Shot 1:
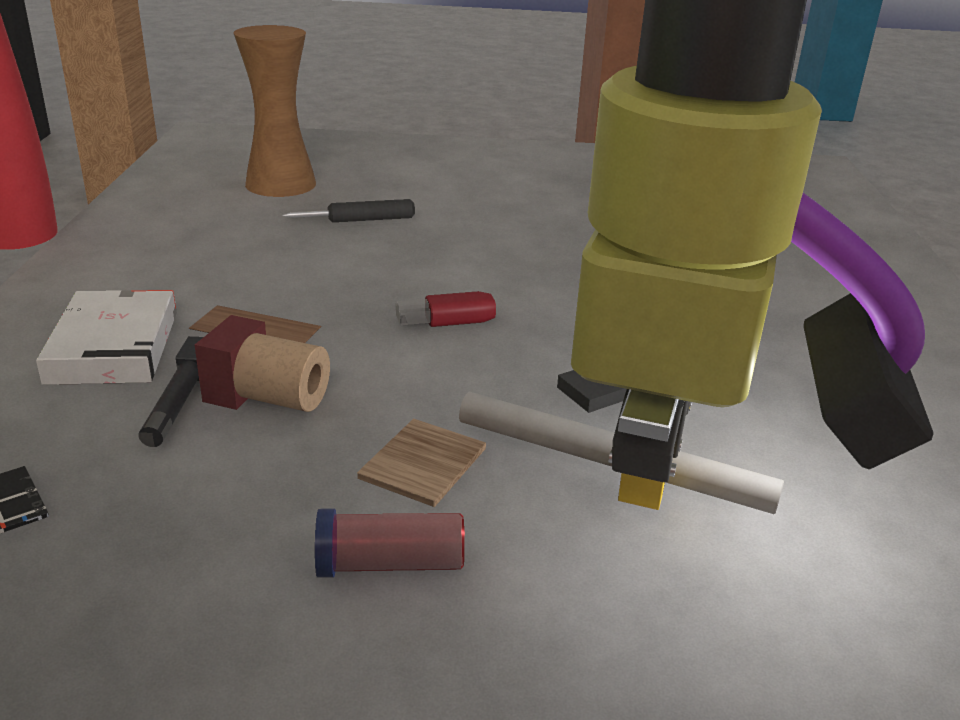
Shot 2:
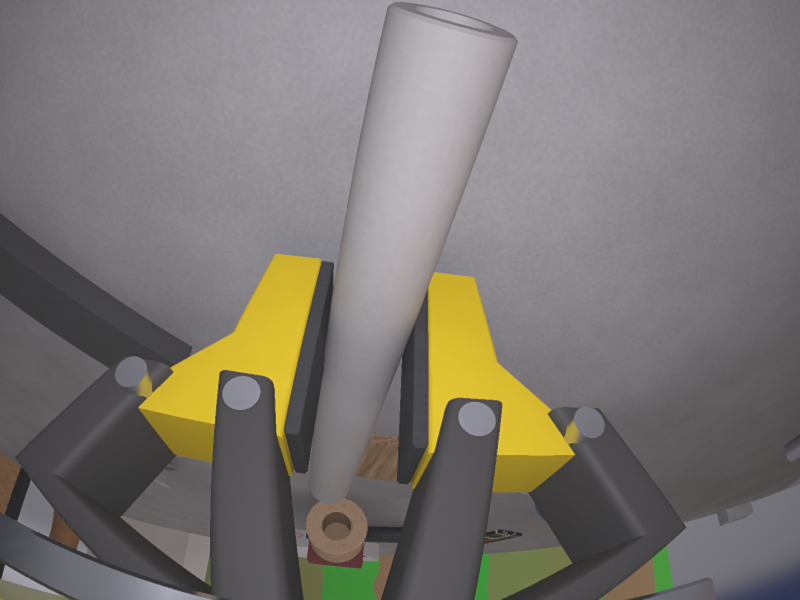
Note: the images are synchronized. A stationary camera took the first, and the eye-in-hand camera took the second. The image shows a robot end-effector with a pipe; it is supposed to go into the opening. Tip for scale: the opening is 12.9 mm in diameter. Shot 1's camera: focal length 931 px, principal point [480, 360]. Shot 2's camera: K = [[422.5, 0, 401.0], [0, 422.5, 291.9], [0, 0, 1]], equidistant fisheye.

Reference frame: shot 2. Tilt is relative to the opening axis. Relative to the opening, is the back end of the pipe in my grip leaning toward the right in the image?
Yes

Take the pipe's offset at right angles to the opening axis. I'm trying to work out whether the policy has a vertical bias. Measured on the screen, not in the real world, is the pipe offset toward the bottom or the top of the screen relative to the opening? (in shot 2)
Bottom

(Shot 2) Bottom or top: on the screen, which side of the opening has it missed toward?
bottom

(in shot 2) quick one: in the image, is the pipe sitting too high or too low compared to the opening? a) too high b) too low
b

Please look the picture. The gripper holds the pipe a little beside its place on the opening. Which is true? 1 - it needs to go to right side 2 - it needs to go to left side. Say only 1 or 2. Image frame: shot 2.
1
